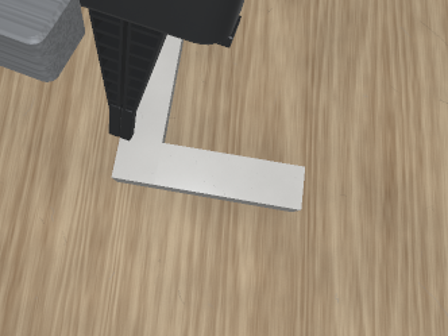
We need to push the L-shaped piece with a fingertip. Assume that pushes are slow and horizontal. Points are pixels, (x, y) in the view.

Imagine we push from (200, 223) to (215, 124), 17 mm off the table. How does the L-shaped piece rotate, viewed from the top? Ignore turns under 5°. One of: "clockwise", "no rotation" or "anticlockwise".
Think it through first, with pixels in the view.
In the view, it goes mostly up.
The center of mass is at (184, 137).
The push's line passes right of the center of mass.
Pushing up, right of the center of mass, turns it counterclockwise.
Answer: anticlockwise
